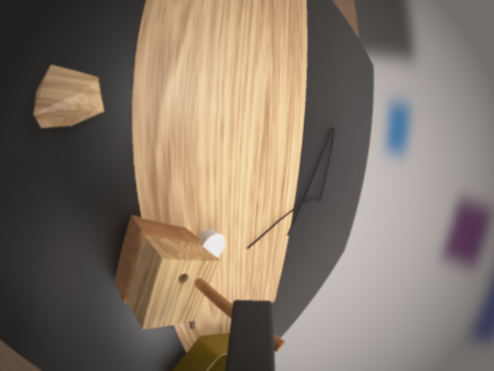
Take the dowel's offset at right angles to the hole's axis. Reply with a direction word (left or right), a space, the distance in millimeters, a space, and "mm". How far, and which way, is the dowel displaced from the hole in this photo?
right 4.9 mm

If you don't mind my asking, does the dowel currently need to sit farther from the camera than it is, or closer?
closer

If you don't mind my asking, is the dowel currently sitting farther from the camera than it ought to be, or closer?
farther

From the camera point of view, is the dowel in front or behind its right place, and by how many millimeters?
Behind, 1.8 mm
